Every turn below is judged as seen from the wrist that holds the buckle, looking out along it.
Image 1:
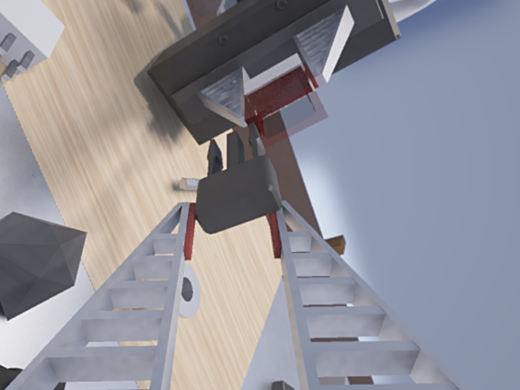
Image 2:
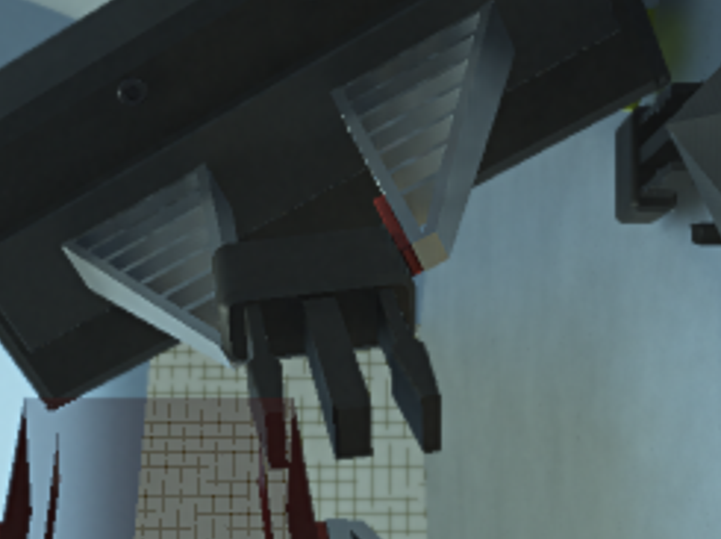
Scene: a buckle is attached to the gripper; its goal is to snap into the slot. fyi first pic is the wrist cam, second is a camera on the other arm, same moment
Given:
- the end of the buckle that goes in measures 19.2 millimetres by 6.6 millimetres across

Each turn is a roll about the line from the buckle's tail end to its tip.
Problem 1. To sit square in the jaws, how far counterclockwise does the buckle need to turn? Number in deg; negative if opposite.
-24
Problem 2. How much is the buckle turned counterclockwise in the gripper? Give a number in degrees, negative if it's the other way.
24
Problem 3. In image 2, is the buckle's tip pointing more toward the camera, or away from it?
Toward
